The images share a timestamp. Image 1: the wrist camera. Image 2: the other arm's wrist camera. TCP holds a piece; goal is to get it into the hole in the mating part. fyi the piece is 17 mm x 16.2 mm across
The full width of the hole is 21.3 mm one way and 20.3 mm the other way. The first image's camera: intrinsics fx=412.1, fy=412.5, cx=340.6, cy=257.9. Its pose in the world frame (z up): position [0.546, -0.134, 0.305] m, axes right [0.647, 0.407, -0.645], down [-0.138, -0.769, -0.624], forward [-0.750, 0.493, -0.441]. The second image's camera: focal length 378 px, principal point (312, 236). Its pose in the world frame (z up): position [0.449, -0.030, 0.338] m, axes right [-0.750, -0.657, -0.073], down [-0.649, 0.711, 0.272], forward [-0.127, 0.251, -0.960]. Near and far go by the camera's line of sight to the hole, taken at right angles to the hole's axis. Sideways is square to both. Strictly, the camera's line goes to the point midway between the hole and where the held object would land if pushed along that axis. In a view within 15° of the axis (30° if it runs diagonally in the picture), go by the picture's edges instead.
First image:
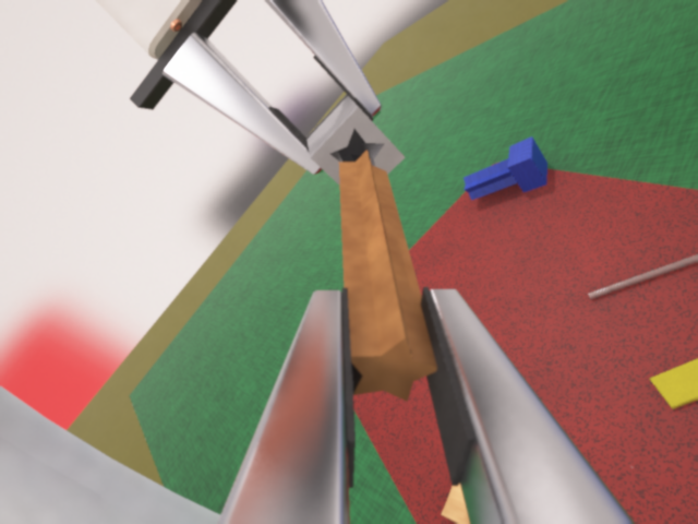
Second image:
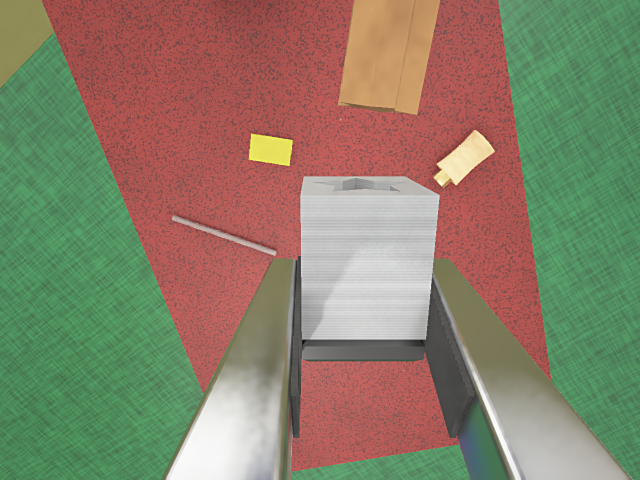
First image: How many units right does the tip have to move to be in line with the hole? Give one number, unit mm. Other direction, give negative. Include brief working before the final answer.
Tip at (361, 174), hole at (358, 157)
Gap along the axis ≈ 15.6 mm
Pushed straight in, it lands at (354, 161)
Its miss has a component of 5.1 px left
Scale that way ≈ 2.64 px/mm
Offset = 5.1 / 2.64 = 1.9 mm
So: 1.9

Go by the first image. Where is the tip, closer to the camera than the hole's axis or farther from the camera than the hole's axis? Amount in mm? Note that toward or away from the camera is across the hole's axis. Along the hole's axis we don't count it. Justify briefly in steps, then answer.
The first image: tip at (361, 174), hole at (358, 157)
The second image: tip at (373, 108), hole at (361, 184)
Let g be the gap along the axis, d the offset away from the first image's camera, and s the offset to the right in the first image
s ≈ -1.9 mm
In the first image it looks 5.3 mm out along the axis: 0.3 g + 0.95 d + 0.02 s = 5.3
In the second image it looks 15.4 mm out along the axis: 0.99 g + 0.14 d + 0.02 s = 15.4
Solving: g = 15.5 mm, d = 0.7 mm
So: 0.7 mm farther

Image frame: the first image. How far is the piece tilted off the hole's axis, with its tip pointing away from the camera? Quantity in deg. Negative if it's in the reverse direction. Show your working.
Tip at (361, 174)
50 mm back along its center line: (373, 254)
If it were straight, that would be at (392, 236)
The difference has a component of 7.5 px farther from the camera
At about 3.5 px/mm, that's 7.5 / 3.5 = 2.1 mm
Its tail end leans asin(2.1 / 50) = 2° that way, so its tip points closer to the camera
So: -2

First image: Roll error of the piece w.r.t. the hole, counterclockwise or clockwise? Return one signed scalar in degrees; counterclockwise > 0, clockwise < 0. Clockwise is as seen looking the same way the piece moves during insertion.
-20
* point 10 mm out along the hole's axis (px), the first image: (362, 165)
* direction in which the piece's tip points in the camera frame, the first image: [-0.02, -0.57, 0.82]
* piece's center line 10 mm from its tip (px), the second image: (382, 55)
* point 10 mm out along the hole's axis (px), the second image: (362, 136)
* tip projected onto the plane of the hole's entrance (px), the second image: (370, 184)
